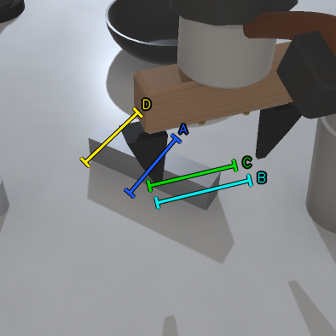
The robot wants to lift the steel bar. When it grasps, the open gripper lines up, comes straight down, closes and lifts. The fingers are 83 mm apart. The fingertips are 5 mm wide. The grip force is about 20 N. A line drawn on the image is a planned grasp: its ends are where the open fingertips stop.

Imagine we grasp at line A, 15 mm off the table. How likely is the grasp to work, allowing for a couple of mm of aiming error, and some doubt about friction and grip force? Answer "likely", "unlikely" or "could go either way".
likely
